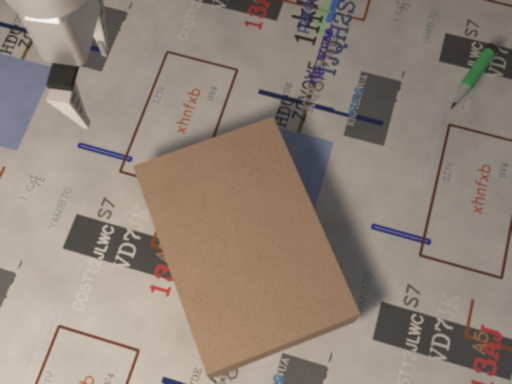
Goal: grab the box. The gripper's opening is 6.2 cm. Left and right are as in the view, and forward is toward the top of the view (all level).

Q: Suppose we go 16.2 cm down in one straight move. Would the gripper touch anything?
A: No
